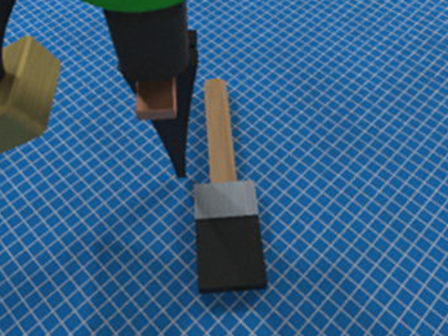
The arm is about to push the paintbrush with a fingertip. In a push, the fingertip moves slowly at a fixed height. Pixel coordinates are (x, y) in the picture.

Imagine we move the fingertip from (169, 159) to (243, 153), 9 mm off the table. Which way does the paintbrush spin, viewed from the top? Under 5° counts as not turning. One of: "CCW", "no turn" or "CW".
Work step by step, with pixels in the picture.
In the picture, it goes mostly right.
The center of mass is at (224, 188).
The push's line passes above the center of mass.
Pushing right, above the center of mass, turns it clockwise.
Answer: CW
